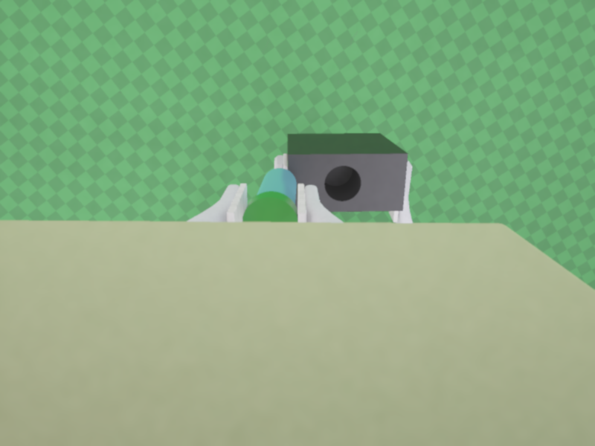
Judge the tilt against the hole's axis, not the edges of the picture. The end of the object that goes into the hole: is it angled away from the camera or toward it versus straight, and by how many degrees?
Away from the camera, 3°

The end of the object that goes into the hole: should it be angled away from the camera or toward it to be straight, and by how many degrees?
Toward the camera, 3°

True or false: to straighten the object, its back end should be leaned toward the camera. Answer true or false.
false

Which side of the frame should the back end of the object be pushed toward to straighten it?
Right

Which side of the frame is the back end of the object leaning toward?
Left

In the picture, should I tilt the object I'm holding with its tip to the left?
Yes

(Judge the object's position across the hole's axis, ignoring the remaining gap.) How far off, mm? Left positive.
27.1 mm

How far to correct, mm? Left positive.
-27.1 mm

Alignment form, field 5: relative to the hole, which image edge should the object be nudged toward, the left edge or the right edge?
Right edge

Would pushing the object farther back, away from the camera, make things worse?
No

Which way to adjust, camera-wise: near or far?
Far.

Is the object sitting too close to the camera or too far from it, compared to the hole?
Too close
